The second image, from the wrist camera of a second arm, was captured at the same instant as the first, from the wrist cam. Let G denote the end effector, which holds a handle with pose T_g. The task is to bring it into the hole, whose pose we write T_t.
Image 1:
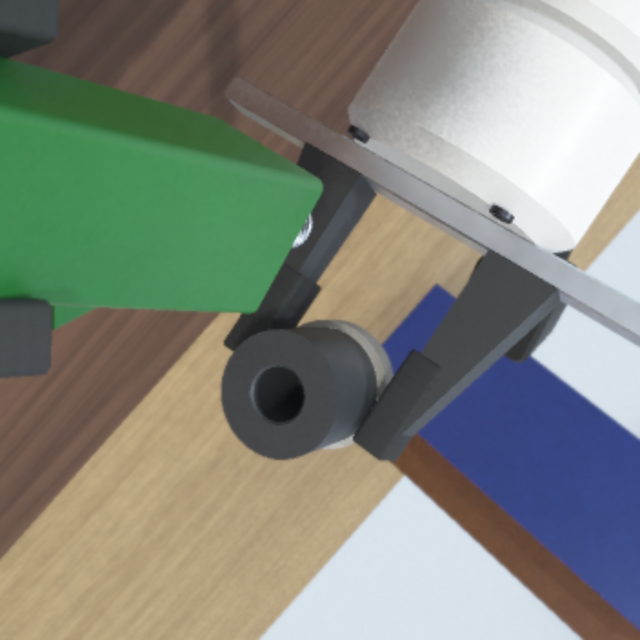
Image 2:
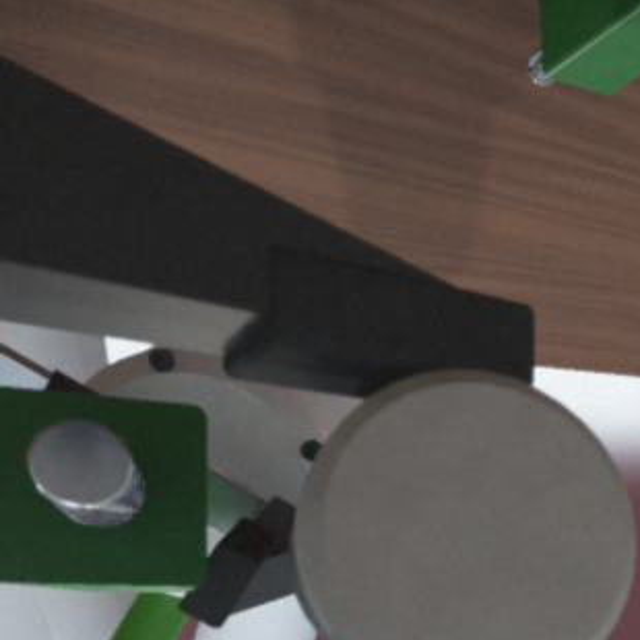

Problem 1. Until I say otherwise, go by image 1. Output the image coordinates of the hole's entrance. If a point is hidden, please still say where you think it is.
[277, 394]

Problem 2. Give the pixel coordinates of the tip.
[288, 223]

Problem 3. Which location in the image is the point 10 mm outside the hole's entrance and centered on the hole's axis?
[254, 399]

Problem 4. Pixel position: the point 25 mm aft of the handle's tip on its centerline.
[223, 212]

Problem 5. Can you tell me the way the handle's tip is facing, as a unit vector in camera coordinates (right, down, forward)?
[0.47, 0.03, 0.88]

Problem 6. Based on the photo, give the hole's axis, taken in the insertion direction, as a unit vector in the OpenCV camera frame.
[0.47, 0.03, 0.88]

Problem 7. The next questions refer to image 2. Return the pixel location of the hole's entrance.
[413, 561]

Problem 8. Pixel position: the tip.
[81, 463]

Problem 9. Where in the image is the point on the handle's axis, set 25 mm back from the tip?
[101, 492]

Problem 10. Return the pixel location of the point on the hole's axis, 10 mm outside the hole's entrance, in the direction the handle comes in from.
[397, 567]

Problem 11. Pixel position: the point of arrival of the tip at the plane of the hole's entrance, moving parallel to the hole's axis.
[68, 442]

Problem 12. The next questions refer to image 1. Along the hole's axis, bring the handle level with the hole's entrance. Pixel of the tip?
[315, 228]

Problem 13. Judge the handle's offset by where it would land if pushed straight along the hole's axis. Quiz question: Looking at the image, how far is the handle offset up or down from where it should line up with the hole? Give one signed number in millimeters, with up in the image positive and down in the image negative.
+32.9 mm

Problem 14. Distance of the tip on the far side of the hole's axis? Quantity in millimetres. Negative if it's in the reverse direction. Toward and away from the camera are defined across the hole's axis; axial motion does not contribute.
-9.6
